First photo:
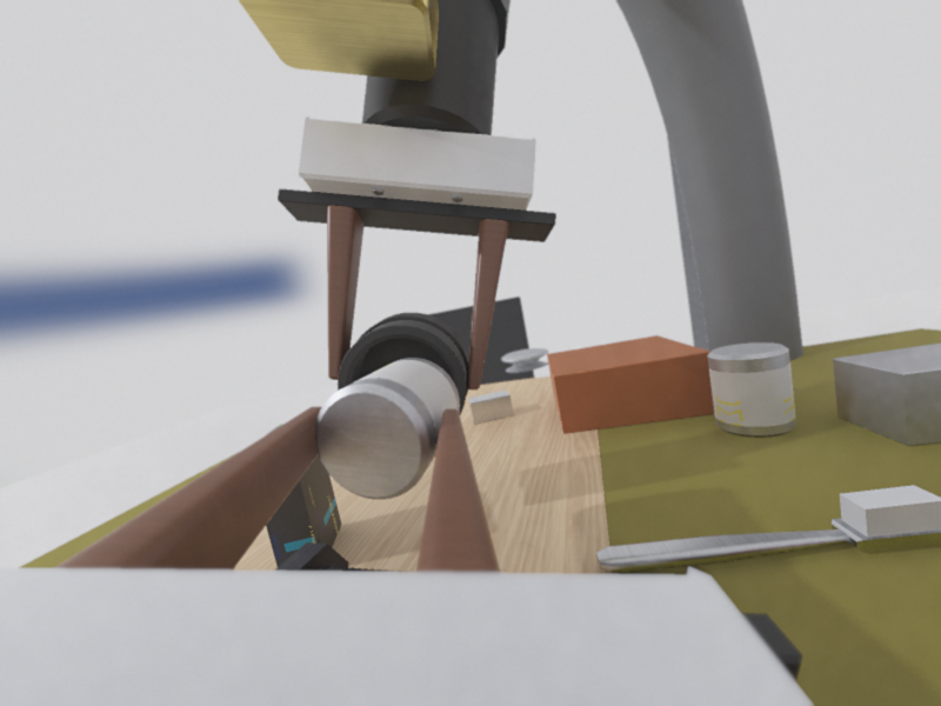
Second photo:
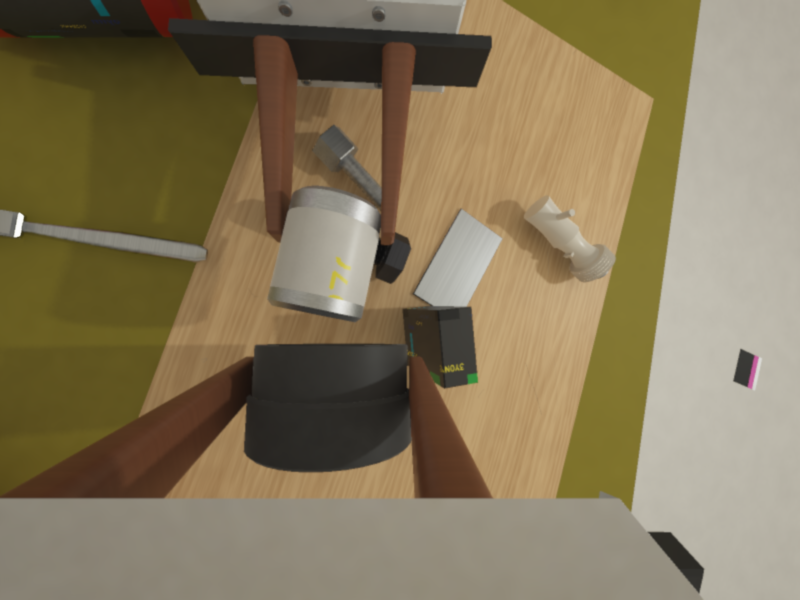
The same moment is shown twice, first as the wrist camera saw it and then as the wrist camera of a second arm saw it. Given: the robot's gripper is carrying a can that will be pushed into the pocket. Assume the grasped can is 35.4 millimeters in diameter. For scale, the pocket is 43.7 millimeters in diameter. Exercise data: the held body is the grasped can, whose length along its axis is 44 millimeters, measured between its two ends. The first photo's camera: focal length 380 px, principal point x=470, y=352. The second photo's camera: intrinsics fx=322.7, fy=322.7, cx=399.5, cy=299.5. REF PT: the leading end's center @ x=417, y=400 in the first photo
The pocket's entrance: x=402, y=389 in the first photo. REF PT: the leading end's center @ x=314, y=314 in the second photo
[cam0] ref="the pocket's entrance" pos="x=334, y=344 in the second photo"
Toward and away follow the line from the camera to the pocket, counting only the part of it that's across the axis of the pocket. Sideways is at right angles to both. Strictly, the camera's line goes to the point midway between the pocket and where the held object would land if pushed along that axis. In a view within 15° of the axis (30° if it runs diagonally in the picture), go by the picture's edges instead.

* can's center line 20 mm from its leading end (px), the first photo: x=398, y=417
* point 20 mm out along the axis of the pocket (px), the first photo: x=393, y=406
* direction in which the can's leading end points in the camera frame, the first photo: [0.18, -0.17, 0.97]
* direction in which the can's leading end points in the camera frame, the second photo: [-0.20, 0.98, -0.09]
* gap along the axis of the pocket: 11.4 mm
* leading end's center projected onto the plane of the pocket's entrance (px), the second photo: x=313, y=344
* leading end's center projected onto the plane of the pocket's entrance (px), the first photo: x=420, y=391

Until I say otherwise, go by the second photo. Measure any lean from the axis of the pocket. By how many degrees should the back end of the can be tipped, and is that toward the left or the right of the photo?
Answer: 11°, toward the left.

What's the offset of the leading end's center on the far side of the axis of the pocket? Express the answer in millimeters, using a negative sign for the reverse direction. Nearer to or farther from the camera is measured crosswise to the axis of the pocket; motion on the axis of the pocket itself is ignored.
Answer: 2.1

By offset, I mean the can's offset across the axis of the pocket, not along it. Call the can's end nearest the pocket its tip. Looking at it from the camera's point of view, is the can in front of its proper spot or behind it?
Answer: behind

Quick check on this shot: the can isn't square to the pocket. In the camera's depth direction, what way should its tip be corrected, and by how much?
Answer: Toward the camera, 4°

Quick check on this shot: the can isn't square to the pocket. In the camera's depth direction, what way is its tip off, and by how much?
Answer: Away from the camera, 4°

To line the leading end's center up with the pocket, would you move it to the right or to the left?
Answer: right

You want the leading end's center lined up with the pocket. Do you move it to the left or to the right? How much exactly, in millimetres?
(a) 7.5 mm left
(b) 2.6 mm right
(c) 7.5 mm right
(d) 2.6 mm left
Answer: c

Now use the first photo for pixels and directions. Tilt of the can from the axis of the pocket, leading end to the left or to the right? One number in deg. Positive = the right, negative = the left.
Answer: 11

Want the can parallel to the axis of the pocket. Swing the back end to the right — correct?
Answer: yes
